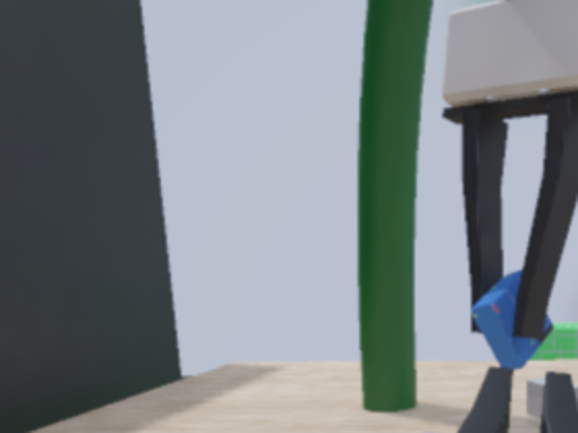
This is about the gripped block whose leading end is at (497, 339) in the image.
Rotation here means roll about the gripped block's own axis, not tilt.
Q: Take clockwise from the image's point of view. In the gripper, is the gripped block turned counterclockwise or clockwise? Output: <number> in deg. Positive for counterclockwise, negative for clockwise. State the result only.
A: +15
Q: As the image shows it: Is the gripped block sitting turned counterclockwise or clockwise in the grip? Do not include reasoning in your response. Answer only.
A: Counterclockwise
